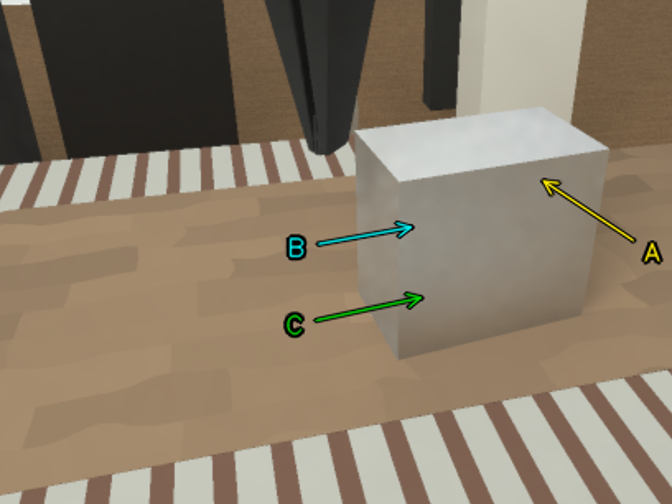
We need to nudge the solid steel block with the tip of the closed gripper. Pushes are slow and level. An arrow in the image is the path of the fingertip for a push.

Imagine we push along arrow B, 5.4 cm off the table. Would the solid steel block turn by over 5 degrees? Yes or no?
No
